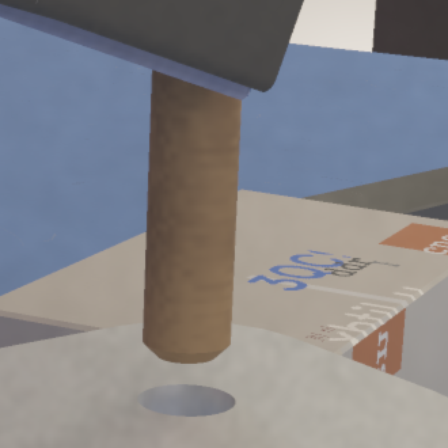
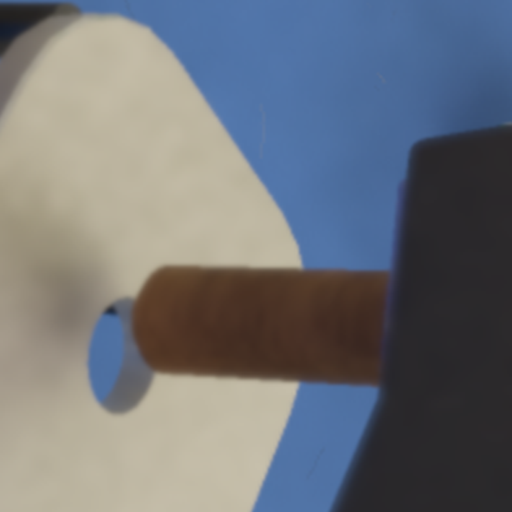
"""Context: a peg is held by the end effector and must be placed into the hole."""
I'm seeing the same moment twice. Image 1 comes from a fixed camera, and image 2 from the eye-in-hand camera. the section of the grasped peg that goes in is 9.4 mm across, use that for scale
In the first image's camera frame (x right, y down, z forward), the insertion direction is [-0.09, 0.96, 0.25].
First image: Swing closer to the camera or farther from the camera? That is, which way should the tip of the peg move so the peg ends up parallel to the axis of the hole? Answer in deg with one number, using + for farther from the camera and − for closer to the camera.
3
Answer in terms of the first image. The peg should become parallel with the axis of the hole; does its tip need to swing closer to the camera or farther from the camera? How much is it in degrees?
3° farther
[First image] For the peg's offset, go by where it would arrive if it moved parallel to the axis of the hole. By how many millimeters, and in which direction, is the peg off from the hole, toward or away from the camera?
3.8 mm away from the camera
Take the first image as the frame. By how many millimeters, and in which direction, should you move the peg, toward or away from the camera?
3.8 mm toward the camera
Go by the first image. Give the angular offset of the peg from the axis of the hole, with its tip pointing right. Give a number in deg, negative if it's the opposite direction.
0
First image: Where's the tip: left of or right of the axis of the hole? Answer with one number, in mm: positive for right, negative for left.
-0.3
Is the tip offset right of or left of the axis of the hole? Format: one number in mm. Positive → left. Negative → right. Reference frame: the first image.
0.3
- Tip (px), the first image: [186, 356]
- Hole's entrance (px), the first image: [186, 400]
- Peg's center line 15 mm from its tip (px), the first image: [191, 219]
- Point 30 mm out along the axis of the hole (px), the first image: [200, 123]
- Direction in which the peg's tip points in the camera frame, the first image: [-0.07, 0.97, 0.21]
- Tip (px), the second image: [152, 318]
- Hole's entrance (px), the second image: [124, 355]
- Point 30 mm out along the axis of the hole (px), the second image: [429, 387]
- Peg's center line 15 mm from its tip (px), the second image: [301, 325]
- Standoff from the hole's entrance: 3.7 mm
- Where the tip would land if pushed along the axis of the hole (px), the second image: [117, 315]
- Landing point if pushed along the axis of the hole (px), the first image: [184, 388]
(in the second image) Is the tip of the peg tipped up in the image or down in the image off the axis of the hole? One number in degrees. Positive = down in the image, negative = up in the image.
2
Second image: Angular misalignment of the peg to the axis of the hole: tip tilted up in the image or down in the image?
Down
